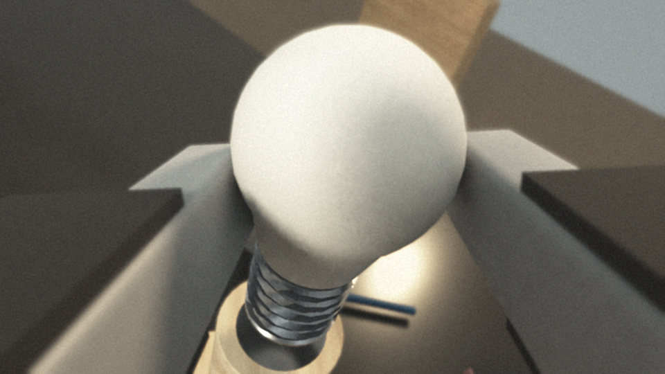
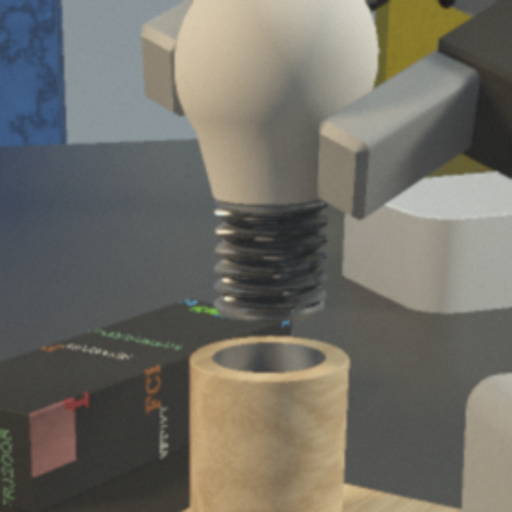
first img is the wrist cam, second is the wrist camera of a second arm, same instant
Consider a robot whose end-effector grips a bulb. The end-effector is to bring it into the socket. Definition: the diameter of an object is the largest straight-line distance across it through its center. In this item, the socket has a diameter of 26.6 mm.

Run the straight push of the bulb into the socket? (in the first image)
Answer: Yes. It's lined up and straight, so guide it straight in.
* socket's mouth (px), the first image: (282,325)
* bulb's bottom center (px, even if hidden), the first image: (291,303)
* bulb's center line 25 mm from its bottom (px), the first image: (312,244)
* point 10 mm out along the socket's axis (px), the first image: (289,306)
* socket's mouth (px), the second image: (268,357)
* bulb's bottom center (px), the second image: (269,309)
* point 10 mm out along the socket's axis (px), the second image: (269,315)
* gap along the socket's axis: 11 mm
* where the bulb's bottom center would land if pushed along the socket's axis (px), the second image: (268,357)
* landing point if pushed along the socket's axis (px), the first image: (283,326)
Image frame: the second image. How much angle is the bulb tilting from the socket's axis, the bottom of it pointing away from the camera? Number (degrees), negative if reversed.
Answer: 0
